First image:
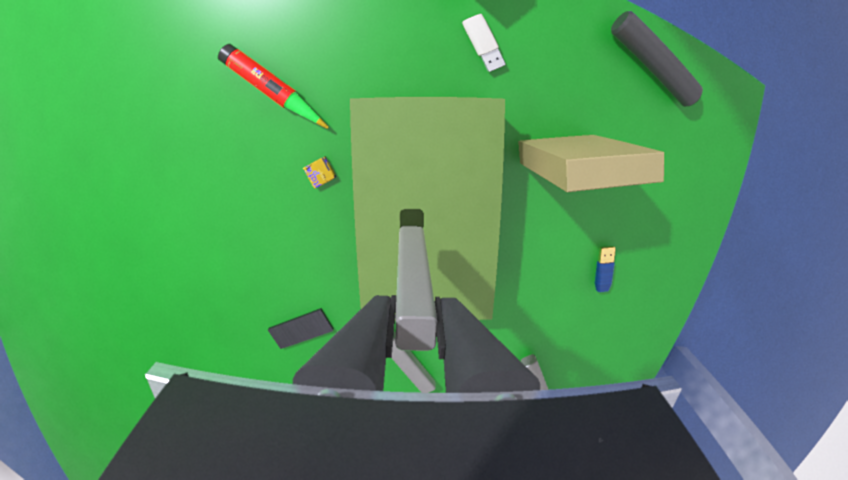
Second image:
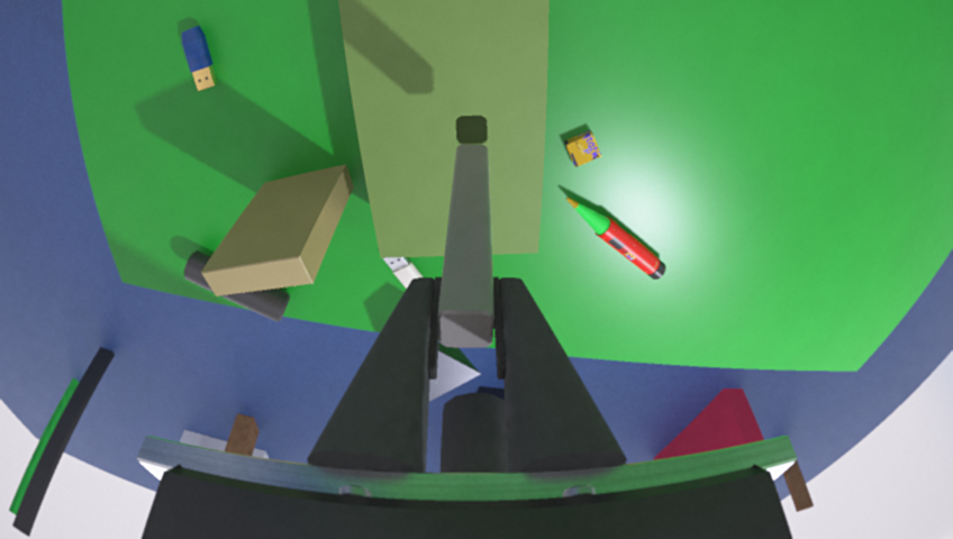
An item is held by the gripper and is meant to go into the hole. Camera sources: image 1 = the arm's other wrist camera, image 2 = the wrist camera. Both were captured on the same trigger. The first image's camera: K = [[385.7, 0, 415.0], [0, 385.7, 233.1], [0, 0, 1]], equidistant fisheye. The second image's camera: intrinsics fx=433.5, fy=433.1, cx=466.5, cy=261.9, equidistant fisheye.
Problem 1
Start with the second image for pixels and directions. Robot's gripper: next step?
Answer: Turn the item 2.4 degrees anticlockwise, as seen from its tail end. Then push it straight in.

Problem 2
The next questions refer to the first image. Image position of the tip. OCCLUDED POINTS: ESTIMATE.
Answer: x=411, y=237

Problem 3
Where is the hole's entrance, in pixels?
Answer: x=411, y=220

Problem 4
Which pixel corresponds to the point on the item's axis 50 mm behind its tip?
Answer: x=413, y=278

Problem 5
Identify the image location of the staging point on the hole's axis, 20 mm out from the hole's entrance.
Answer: x=411, y=231

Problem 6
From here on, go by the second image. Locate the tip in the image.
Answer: x=472, y=158

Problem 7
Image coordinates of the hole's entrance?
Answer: x=471, y=130

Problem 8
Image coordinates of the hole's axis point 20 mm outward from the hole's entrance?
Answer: x=471, y=147

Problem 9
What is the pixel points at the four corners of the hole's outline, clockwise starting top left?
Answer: x=455, y=116, x=486, y=115, x=487, y=143, x=456, y=144

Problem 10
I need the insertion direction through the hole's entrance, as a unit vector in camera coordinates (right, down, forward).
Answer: [0.00, -0.62, 0.78]

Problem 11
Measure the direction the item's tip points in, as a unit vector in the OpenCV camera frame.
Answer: [0.03, -0.63, 0.77]

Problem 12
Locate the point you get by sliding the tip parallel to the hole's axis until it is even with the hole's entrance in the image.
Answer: x=471, y=130

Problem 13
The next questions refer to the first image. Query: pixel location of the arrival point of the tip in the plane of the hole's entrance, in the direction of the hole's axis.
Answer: x=411, y=220
